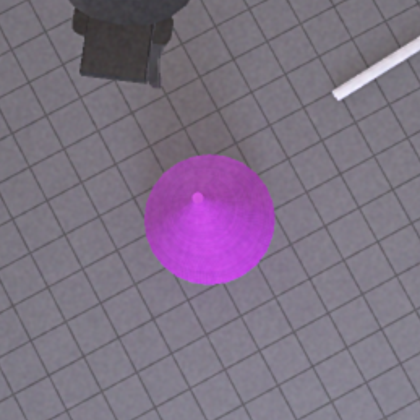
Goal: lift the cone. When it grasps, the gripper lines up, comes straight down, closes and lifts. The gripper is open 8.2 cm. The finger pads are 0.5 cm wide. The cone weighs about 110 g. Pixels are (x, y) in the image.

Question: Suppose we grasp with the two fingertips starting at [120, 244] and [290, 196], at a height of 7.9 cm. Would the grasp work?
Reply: No.
